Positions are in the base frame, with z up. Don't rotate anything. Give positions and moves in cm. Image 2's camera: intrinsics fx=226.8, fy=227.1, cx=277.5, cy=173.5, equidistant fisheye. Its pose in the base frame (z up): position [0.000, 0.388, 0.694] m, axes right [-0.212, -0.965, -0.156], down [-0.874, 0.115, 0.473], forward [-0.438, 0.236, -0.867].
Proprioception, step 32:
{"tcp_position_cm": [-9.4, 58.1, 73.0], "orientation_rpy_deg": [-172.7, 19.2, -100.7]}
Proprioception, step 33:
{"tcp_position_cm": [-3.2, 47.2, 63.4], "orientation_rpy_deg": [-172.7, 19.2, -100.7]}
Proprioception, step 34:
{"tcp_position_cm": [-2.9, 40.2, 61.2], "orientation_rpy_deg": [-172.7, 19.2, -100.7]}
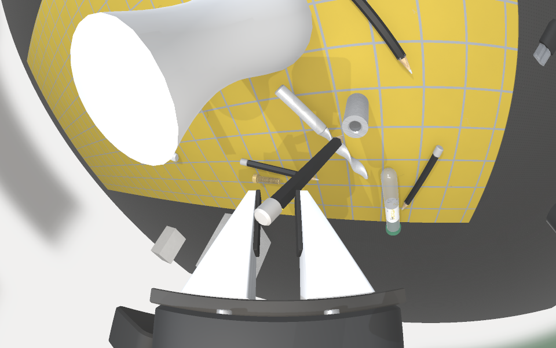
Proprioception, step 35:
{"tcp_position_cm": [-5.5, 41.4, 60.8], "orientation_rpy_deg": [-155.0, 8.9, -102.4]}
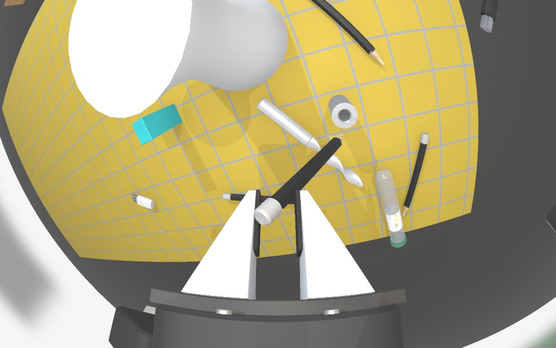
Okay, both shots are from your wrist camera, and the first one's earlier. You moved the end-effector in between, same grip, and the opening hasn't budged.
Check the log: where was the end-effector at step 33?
[-3.2, 47.2, 63.4]
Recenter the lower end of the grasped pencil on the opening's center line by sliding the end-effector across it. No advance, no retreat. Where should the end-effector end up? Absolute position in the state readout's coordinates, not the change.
[-4.2, 41.1, 60.8]
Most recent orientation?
[-155.0, 8.9, -102.4]
